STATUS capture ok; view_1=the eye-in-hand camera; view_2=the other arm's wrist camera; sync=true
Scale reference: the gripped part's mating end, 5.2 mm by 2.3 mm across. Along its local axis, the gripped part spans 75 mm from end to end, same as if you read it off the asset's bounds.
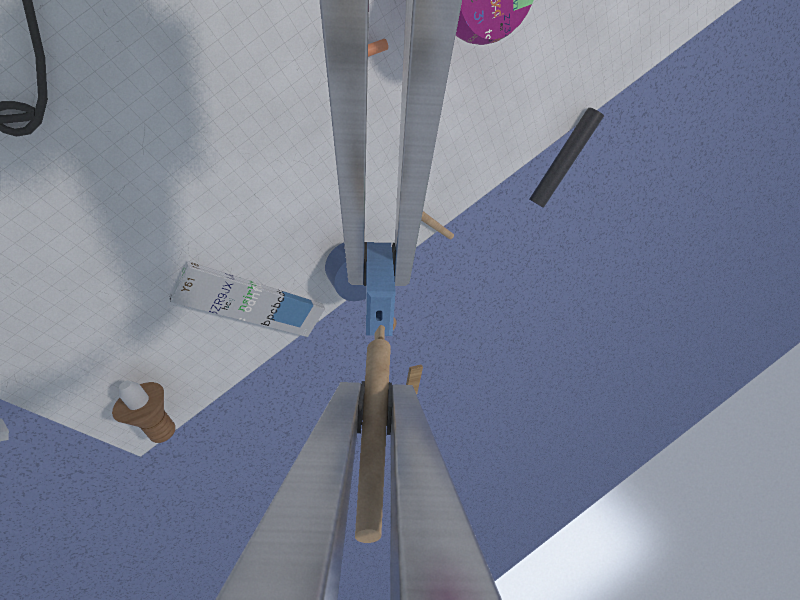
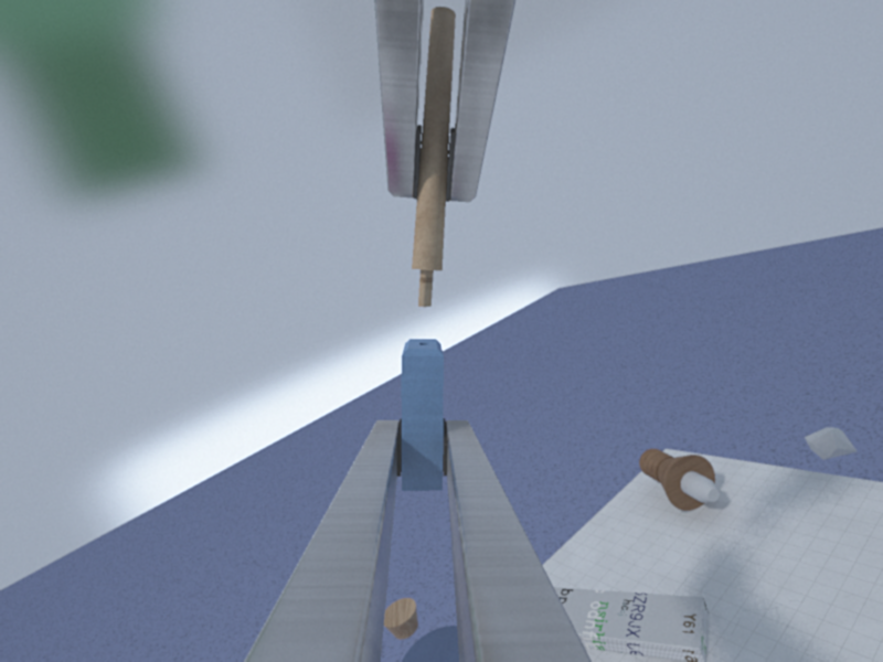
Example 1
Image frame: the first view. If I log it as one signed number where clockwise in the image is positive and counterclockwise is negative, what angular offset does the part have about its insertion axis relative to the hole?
24°

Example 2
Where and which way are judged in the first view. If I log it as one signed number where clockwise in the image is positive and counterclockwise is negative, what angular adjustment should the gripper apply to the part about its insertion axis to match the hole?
-24°

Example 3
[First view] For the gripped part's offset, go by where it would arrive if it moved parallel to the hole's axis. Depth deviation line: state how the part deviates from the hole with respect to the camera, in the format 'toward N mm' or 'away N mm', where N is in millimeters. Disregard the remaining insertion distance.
toward 2 mm

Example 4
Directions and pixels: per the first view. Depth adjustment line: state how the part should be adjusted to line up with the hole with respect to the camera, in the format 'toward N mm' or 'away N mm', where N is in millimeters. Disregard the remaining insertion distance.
away 2 mm

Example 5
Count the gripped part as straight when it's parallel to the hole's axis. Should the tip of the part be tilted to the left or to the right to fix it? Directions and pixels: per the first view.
The tip should be tilted to the left.

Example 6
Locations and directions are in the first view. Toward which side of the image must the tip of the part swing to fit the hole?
Left

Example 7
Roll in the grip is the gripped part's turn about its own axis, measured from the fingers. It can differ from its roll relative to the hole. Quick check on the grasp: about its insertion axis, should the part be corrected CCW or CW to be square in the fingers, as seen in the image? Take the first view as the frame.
CCW

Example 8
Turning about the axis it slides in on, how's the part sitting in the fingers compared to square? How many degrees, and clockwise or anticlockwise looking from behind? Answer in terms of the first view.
24 degrees clockwise
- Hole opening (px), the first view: (379, 315)
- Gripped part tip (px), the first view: (379, 329)
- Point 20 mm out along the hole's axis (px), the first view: (380, 351)
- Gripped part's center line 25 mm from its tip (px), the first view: (376, 380)
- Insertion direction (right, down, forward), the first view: [-0.06, -0.61, 0.79]
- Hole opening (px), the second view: (424, 343)
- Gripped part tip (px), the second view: (424, 306)
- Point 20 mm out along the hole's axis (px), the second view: (424, 271)
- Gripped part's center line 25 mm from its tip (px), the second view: (430, 212)
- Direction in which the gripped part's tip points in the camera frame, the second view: [-0.07, 0.99, 0.12]
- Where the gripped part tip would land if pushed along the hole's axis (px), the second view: (424, 344)
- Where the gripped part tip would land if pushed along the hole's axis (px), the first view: (379, 311)

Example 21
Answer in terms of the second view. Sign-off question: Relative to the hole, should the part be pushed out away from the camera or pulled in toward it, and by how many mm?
Out away from the camera, 2 mm

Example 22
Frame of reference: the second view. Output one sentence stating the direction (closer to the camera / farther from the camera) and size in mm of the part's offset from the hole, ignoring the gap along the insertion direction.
The part is 2 mm closer to the camera.
